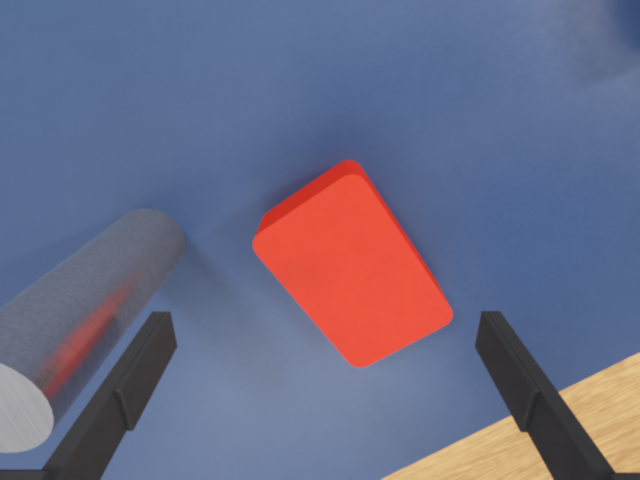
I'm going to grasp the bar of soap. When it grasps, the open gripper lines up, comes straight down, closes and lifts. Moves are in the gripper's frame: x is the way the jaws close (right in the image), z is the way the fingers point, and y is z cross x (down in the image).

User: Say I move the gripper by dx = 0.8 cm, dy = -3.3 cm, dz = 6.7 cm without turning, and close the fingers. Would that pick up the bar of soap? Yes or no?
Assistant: No

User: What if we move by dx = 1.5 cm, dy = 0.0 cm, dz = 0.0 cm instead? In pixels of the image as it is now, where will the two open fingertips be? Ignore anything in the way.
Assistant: (221, 328) and (525, 328)

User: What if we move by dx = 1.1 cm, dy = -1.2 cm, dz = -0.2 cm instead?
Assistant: (202, 302) and (524, 301)

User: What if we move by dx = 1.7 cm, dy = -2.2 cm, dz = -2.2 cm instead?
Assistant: (197, 310) and (597, 310)

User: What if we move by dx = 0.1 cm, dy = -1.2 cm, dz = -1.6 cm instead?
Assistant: (148, 330) and (510, 330)

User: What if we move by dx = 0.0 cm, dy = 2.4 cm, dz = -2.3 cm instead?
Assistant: (160, 445) and (492, 446)

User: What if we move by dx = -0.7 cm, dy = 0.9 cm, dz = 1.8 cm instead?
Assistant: (176, 318) and (437, 318)

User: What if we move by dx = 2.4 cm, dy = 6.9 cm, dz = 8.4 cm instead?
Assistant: (283, 336) and (447, 336)
